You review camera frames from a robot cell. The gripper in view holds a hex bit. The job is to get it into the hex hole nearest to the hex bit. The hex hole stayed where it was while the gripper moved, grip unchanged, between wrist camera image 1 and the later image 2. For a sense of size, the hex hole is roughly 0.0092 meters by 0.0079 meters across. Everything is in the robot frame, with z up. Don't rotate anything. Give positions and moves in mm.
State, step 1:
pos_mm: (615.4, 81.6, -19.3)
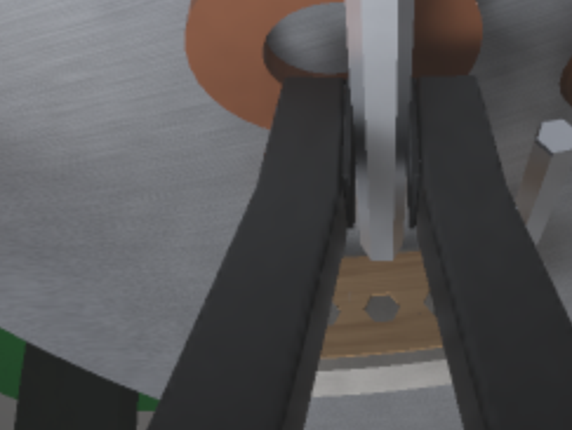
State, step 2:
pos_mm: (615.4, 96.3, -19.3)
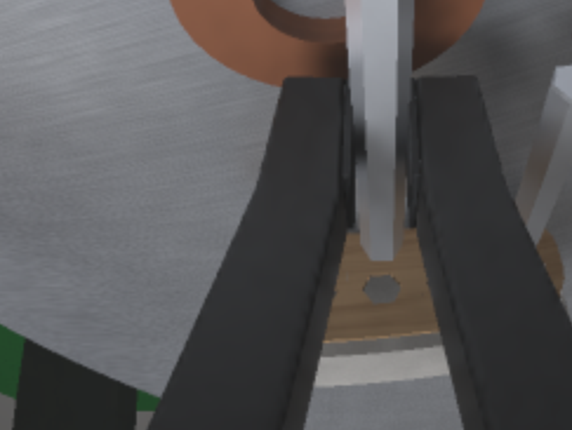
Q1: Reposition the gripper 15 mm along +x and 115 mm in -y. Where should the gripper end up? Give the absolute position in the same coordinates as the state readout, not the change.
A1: (630.4, -18.7, -19.3)
